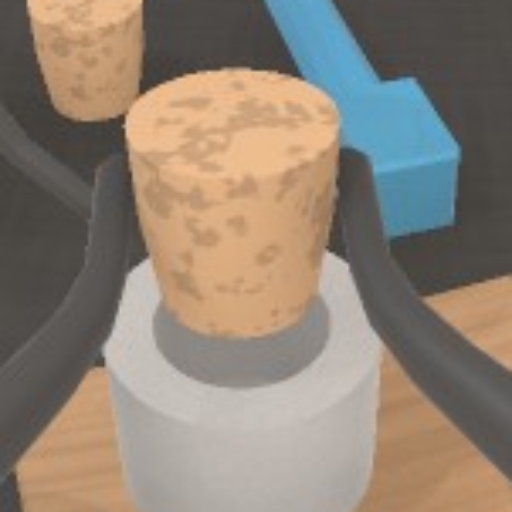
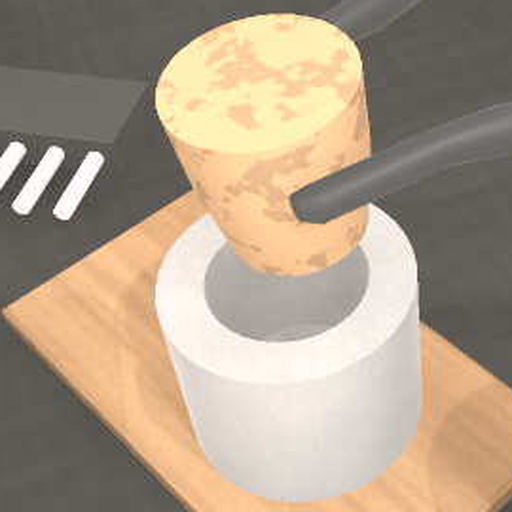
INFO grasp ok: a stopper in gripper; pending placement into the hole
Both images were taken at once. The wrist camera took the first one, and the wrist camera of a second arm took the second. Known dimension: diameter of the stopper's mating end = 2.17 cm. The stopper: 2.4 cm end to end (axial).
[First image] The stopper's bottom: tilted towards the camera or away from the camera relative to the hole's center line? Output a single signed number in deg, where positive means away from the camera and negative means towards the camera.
-5

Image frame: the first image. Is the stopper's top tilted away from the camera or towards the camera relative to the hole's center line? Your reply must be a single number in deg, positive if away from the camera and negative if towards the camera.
5

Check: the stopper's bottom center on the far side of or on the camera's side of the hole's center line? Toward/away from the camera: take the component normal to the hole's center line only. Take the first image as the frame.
Camera's side

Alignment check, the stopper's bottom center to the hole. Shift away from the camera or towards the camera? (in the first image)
Away

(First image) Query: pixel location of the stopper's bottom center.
(239, 288)

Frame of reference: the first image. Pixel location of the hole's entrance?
(241, 323)

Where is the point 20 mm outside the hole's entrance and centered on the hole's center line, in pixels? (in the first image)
(236, 203)

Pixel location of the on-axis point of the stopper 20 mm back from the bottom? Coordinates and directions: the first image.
(233, 147)

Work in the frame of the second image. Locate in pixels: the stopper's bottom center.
(299, 220)

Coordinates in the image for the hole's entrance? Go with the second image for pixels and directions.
(286, 276)

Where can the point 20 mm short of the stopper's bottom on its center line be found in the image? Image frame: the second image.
(265, 103)

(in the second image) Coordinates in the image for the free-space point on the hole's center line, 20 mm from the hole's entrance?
(267, 164)

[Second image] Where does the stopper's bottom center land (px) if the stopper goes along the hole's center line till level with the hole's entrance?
(306, 268)

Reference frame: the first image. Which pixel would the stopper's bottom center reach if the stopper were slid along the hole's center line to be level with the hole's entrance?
(241, 339)

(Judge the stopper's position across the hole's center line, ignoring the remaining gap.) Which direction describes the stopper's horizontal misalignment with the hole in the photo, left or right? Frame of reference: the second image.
Right
